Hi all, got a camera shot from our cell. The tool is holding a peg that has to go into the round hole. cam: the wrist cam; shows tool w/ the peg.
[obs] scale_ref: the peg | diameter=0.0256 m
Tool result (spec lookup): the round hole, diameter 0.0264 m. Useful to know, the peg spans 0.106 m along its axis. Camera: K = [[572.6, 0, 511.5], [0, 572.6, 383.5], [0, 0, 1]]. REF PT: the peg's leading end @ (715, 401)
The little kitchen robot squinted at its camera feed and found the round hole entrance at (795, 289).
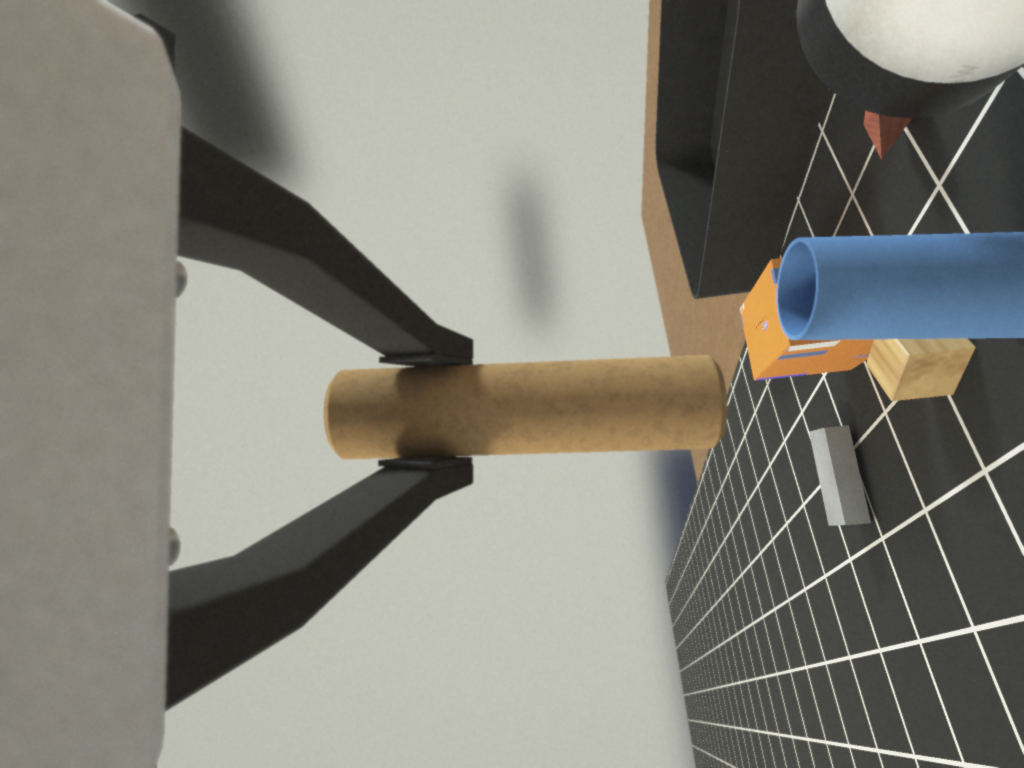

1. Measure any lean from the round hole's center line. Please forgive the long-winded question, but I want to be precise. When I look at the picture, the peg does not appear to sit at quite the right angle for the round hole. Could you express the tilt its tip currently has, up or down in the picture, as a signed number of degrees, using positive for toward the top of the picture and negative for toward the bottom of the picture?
+2°

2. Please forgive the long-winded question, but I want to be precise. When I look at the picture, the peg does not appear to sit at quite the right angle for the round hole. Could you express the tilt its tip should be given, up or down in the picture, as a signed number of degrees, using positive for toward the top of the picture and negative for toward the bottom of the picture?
-2°

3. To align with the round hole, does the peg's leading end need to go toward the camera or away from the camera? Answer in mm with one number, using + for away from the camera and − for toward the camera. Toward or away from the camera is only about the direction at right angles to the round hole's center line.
+11.0

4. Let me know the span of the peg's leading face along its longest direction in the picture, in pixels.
79 px

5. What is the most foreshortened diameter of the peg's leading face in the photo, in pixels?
22 px

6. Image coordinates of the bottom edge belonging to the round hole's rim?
(794, 335)

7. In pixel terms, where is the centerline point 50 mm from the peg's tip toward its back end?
(532, 407)

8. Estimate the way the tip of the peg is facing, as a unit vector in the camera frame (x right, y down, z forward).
[1.00, -0.04, -0.07]

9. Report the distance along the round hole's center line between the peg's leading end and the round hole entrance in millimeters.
24.8 mm

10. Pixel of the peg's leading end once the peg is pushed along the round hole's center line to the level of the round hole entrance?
(809, 401)
